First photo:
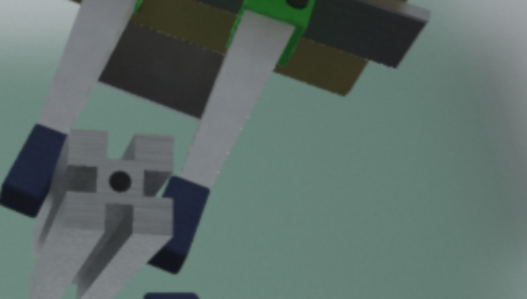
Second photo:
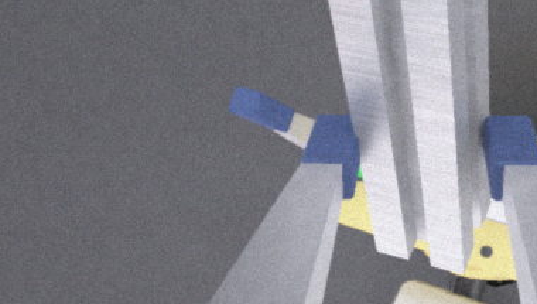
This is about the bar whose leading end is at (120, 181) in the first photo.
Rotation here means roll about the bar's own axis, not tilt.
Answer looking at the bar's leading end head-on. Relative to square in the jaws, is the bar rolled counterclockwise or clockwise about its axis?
counterclockwise
